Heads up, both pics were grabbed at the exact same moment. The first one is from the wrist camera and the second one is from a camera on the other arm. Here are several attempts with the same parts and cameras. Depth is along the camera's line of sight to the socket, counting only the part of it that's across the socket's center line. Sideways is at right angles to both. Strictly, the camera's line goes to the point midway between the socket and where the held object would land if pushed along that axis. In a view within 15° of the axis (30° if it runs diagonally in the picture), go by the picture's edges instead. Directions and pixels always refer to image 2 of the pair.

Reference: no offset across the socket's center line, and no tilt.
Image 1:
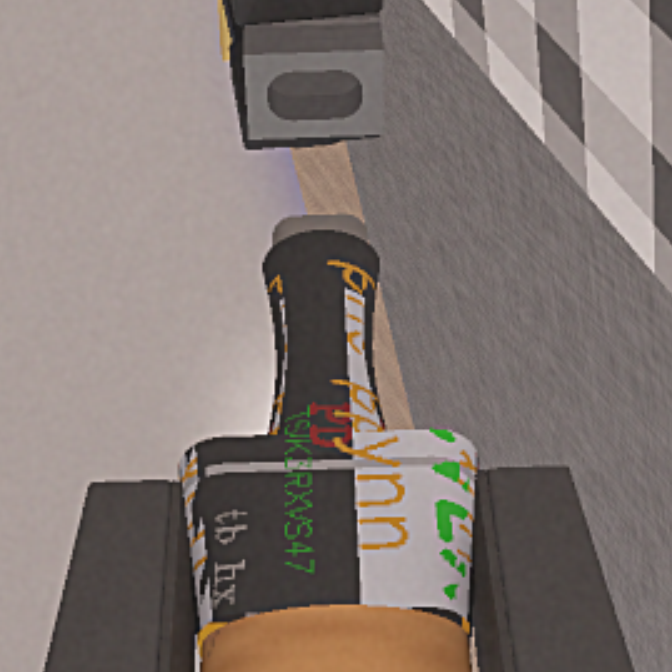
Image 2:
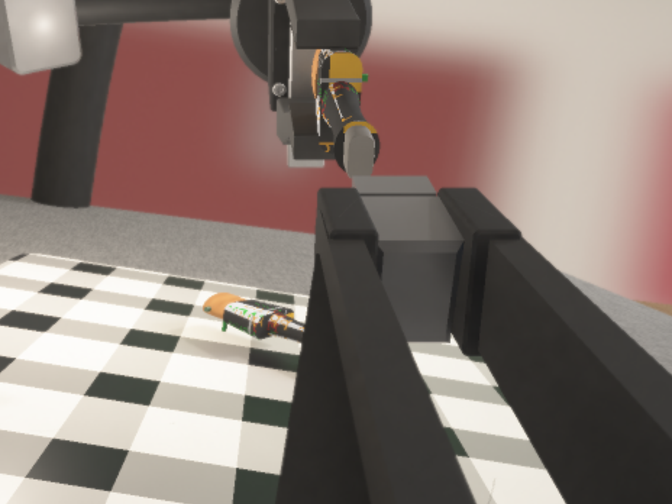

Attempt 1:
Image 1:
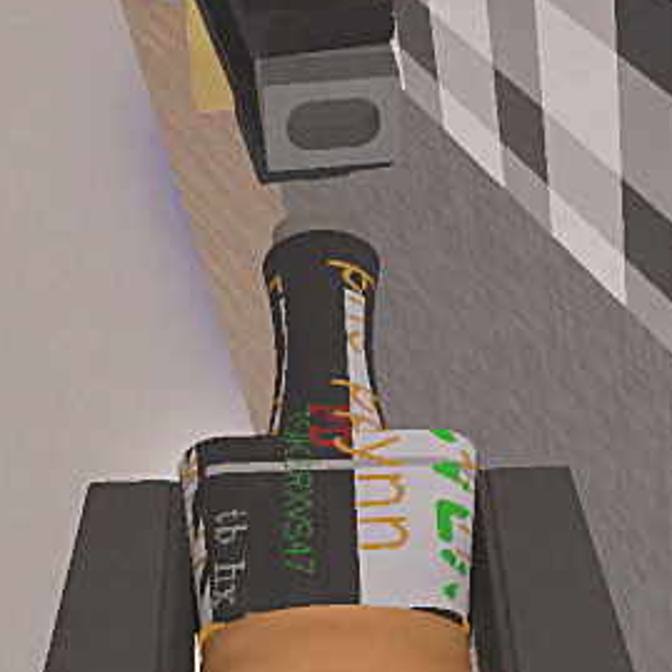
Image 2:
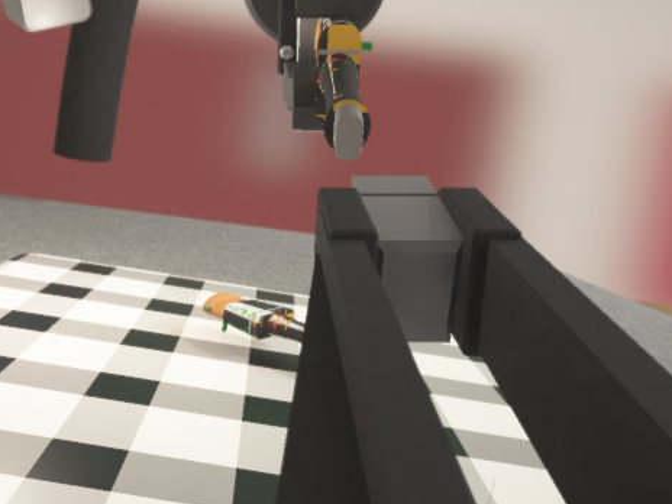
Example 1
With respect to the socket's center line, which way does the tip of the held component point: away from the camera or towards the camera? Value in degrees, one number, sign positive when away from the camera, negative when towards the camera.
3.3
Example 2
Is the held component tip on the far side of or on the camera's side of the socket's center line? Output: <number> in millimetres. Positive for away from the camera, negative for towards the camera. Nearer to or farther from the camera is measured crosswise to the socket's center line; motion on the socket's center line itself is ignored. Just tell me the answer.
-5.4
